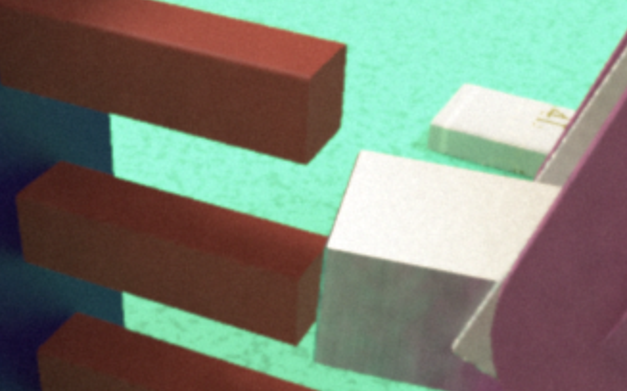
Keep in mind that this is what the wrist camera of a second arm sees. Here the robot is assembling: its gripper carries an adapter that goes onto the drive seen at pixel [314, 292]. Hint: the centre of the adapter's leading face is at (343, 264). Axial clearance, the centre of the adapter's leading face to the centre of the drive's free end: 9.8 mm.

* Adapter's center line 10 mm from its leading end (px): (459, 287)
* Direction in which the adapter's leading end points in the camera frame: [-0.96, -0.21, 0.17]
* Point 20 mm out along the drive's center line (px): (488, 344)
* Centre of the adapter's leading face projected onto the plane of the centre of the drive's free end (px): (240, 234)
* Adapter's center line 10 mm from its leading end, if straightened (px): (455, 296)
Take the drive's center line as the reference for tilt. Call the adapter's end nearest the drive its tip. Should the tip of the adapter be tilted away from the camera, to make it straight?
Yes
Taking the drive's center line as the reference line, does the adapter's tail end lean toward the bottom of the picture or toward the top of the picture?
Up
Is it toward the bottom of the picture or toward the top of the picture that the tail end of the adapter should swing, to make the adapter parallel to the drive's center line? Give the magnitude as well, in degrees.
5 degrees down
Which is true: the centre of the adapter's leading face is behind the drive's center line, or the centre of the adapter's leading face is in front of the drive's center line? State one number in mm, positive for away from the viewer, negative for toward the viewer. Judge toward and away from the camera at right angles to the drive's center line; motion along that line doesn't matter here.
-25.9
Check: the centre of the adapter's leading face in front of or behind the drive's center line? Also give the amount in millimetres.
25.9 mm in front
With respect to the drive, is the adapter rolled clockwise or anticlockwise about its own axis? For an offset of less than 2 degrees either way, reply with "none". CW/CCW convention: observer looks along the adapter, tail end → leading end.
Clockwise
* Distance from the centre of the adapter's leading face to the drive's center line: 26.1 mm
